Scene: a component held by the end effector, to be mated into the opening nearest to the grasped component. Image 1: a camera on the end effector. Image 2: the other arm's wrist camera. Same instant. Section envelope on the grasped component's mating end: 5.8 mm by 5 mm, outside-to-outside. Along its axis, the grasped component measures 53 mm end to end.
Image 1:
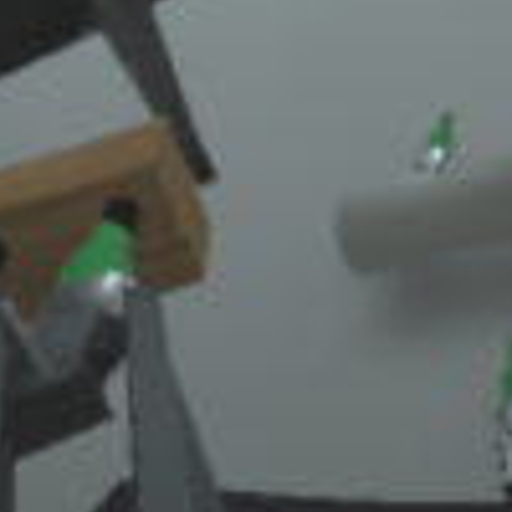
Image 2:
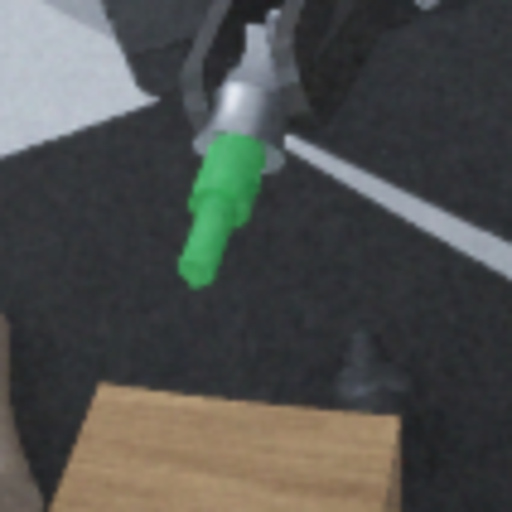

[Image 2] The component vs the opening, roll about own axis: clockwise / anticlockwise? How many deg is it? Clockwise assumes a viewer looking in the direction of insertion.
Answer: Can't tell exactly from this view: somewhere between 4 degrees anticlockwise and 36 degrees anticlockwise. A closer look or another angle would help.

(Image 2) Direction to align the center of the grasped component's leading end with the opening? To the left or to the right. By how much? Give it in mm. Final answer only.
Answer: Right, 3 mm
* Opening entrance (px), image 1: (122, 213)
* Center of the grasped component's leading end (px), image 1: (110, 240)
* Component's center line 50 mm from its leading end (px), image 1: (52, 404)
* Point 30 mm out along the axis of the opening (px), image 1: (99, 283)
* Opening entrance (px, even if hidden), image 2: (169, 421)
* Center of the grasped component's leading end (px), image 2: (196, 272)
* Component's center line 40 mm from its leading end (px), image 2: (260, 90)
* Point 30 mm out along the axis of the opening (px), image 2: (224, 252)
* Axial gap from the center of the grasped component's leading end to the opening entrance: 23 mm
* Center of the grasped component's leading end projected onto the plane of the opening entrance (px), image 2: (150, 404)
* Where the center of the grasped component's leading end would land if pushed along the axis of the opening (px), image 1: (126, 191)
